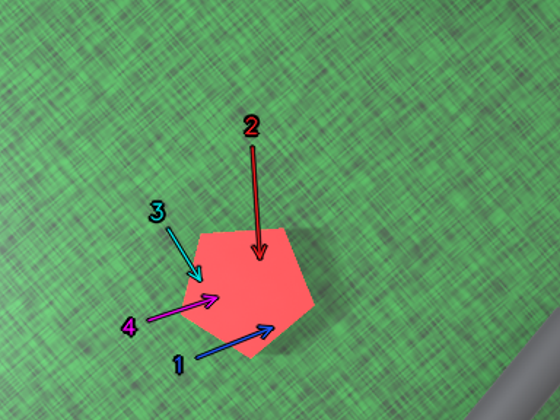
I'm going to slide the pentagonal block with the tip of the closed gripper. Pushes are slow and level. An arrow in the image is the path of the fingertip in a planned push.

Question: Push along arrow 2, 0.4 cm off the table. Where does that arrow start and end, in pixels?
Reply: From (252, 147) to (259, 257)

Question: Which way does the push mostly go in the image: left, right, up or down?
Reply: down

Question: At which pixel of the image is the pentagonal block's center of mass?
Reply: (245, 287)

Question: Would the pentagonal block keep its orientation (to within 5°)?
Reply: No
